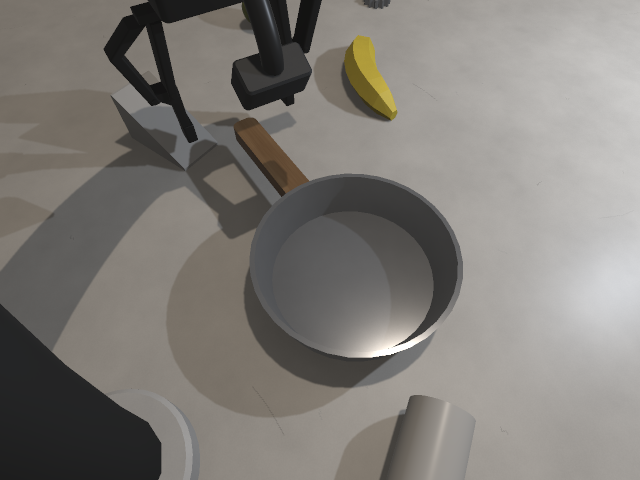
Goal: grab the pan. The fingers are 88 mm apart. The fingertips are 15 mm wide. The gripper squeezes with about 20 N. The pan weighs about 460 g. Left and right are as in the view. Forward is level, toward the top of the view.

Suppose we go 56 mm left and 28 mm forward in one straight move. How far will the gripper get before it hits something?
About 22 mm
